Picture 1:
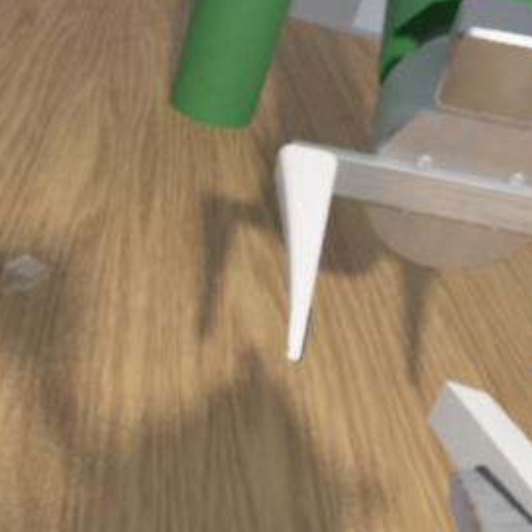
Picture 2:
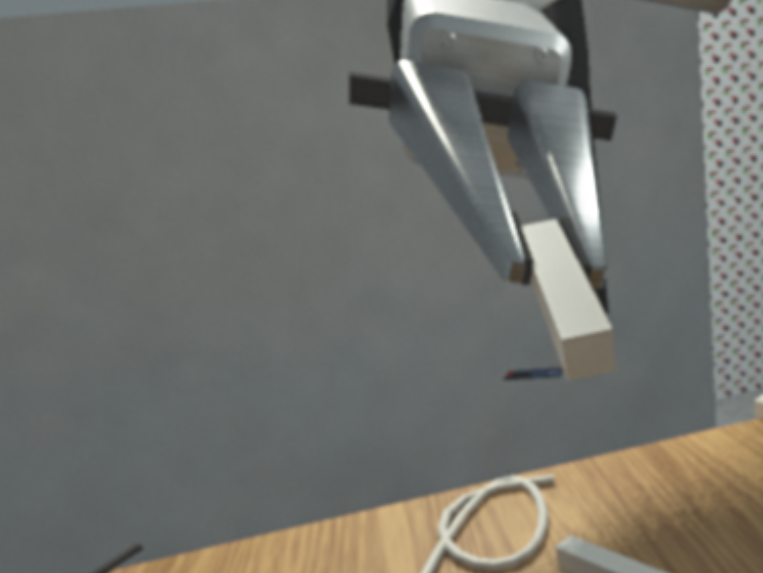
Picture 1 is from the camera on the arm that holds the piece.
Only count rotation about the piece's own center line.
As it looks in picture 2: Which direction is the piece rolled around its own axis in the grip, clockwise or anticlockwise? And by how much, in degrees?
anticlockwise, 18 deg
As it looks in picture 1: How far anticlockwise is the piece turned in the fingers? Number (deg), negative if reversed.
-18
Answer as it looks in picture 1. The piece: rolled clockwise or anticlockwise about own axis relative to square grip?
clockwise
